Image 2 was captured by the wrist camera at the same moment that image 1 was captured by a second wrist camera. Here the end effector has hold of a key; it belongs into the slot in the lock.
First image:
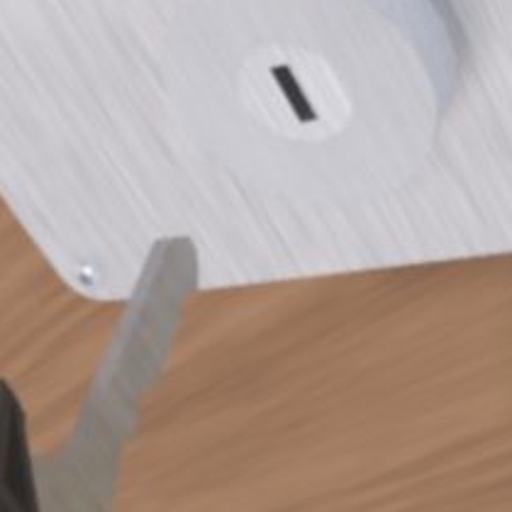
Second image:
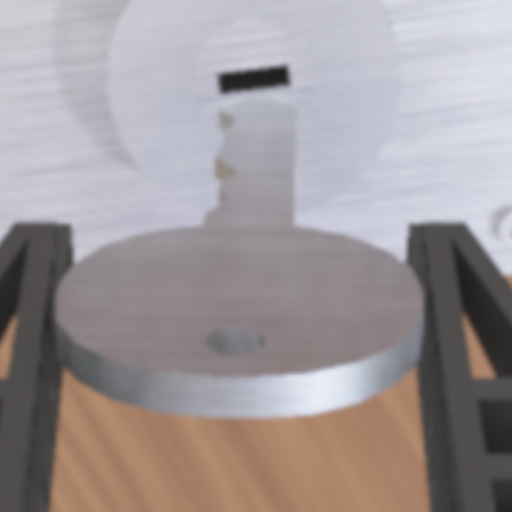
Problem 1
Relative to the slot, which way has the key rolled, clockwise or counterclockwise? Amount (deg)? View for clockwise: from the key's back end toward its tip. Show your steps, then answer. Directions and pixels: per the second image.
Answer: Across its tip, its midline runs from (247, 108) to (270, 108)
Matched to the slot, that would run from (247, 109) to (270, 106)
So it's rolled about 7° clockwise
Answer: 7° clockwise
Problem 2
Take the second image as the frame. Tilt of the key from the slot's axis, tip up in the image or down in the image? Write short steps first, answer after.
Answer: Tip at (258, 108)
50 mm back along its center line: (236, 343)
If it were straight, that would be at (253, 273)
The difference has a component of 70.8 px down in the image
At about 14.22 px/mm, that's 70.8 / 14.22 = 5.0 mm
Its back end leans asin(5.0 / 50) = 6° that way, so its tip points up in the image
Answer: Up
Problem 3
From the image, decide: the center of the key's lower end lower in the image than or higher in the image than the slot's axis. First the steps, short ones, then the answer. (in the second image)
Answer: Tip at (258, 108), slot at (253, 79)
Gap along the axis ≈ 24.9 mm
Pushed straight in, it lands at (260, 56)
Its miss has a component of 22.8 px up in the image
Scale that way ≈ 9.11 px/mm
Offset = 22.8 / 9.11 = 2.5 mm
Answer: Higher
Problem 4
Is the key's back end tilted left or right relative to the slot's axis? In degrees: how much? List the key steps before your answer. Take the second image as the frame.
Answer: Tip at (258, 108)
50 mm back along its center line: (236, 343)
If it were straight, that would be at (253, 273)
The difference has a component of 17.1 px left
At about 14.87 px/mm, that's 17.1 / 14.87 = 1.1 mm
Its back end leans asin(1.1 / 50) = 1° that way, so its tip points right
Answer: 1° left
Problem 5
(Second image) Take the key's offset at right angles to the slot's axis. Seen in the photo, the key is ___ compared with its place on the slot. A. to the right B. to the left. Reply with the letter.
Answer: A
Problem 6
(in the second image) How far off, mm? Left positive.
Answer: -0.7 mm
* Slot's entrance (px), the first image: (294, 93)
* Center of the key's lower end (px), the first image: (185, 243)
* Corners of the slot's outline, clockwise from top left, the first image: (268, 67), (287, 63), (319, 119), (300, 123)
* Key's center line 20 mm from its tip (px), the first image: (124, 391)
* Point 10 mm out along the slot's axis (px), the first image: (261, 152)
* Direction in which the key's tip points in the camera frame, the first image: [0.33, -0.73, 0.60]
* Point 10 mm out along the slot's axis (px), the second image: (252, 99)
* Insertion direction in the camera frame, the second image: [0.02, -0.18, 0.98]
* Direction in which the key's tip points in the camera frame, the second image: [0.04, -0.28, 0.96]
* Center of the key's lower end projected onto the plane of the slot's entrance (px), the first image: (271, 90)
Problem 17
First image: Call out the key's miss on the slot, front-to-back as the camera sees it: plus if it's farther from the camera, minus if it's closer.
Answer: +1.2 mm
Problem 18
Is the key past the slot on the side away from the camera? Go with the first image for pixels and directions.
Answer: Yes
